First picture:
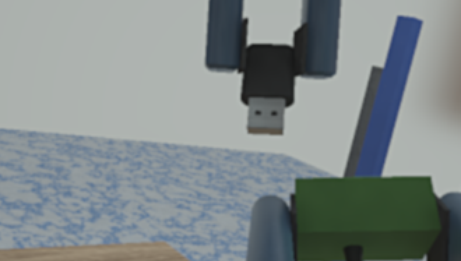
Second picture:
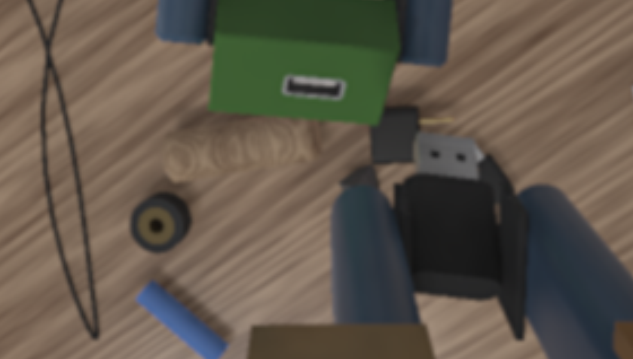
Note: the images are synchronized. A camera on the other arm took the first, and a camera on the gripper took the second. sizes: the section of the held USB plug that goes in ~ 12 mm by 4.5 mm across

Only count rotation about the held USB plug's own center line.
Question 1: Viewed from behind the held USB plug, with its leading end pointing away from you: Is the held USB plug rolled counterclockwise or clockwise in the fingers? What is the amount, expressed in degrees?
clockwise, 8°

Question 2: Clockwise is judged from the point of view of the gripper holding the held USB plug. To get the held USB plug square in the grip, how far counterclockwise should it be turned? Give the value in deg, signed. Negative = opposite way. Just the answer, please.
8

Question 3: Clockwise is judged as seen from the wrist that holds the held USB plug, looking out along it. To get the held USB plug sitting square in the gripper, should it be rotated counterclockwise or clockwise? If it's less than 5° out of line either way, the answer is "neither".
counterclockwise
